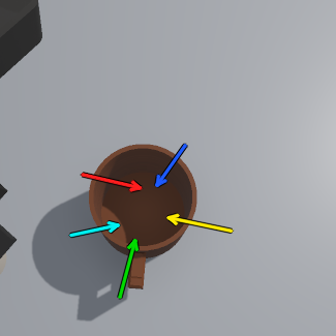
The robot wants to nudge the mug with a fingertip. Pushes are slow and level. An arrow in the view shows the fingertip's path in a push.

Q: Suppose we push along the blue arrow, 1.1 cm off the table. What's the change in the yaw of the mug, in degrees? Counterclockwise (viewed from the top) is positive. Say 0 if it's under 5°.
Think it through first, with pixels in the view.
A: The push goes from [185, 145] to [157, 185].
In the view, it goes mostly down.
The center of mass is at [142, 213].
The push's line passes through the center of mass.
Pushing down, through the center of mass, slides it with almost no turn.
Answer: 0
